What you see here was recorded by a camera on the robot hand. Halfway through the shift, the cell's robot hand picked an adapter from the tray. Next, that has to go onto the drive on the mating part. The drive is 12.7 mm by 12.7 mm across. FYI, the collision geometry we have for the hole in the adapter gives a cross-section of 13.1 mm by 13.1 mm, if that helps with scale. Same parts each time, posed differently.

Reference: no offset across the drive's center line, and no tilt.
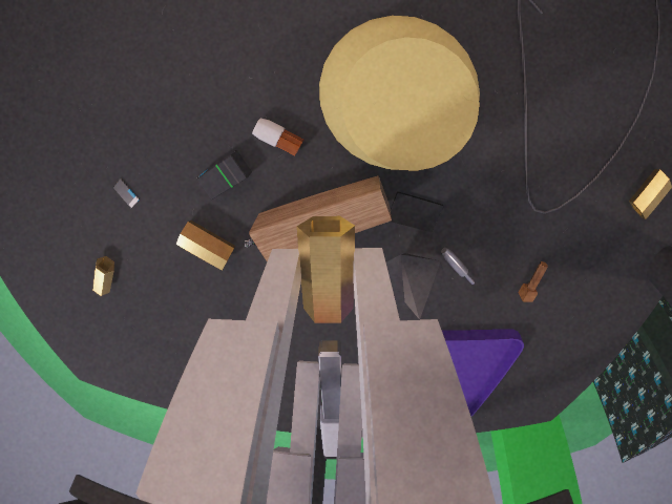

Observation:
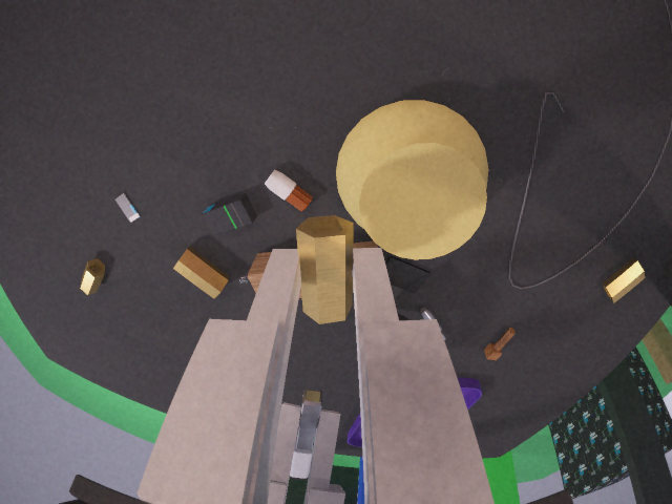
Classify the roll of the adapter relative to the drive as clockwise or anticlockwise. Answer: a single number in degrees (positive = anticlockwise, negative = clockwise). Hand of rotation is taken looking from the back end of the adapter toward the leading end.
+13
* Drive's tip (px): [313, 396]

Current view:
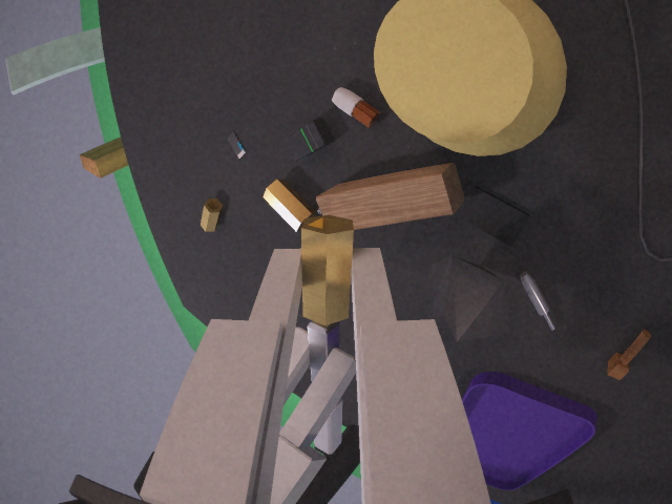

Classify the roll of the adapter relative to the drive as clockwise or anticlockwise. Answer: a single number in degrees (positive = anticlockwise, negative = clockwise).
+3
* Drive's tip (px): [323, 321]

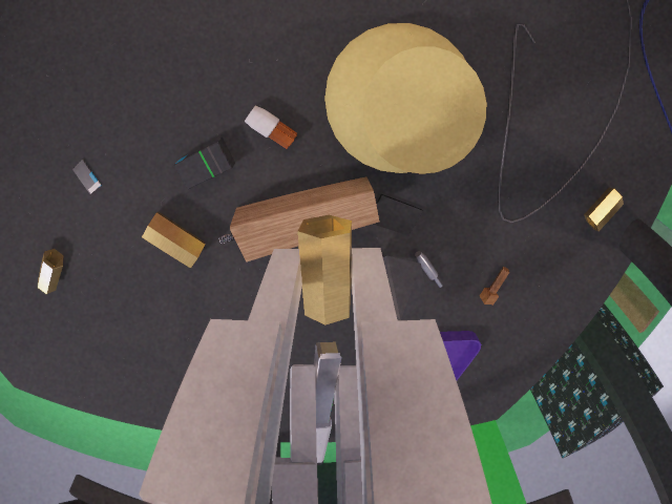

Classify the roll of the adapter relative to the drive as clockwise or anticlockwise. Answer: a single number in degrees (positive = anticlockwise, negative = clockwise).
+14
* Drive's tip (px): [329, 347]

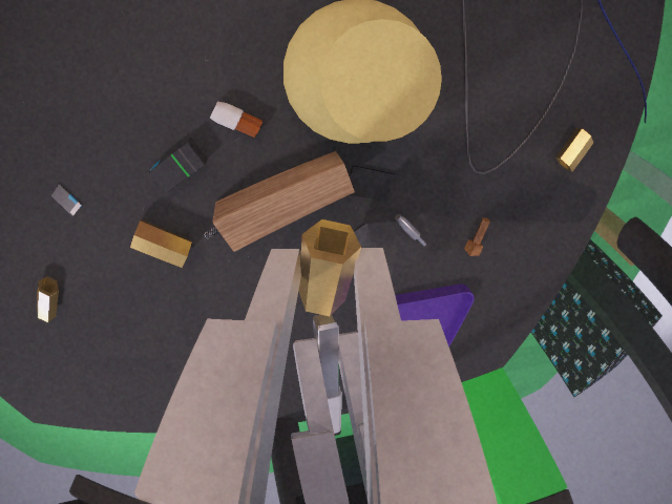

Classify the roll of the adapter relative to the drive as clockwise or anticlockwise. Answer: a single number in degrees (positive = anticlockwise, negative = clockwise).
-26
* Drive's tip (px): [325, 319]

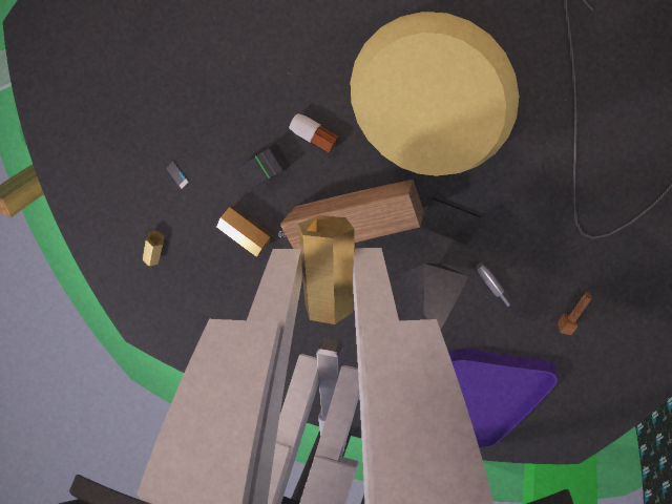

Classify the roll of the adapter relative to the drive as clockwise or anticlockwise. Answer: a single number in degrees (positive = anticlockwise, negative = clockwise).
0
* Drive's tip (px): [329, 345]

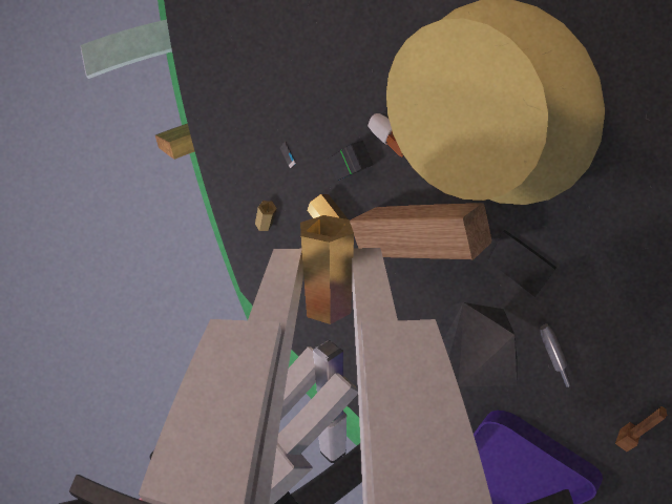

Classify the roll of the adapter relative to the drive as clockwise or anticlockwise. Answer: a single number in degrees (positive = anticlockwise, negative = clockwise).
+25
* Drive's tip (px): [327, 348]

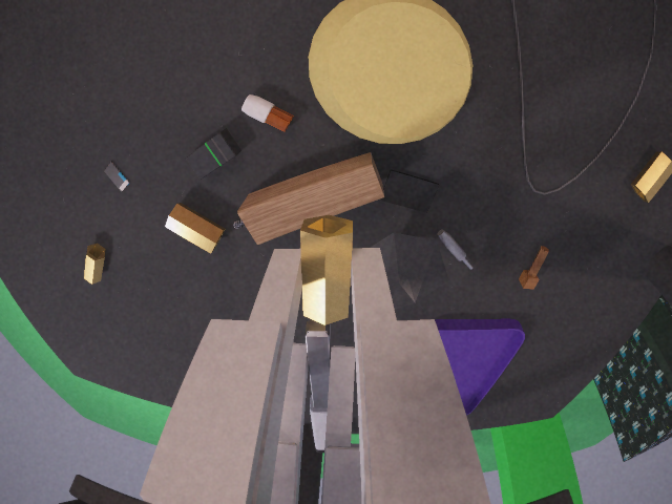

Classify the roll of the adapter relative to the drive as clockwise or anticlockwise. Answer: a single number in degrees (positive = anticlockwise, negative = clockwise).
-32
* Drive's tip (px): [317, 325]
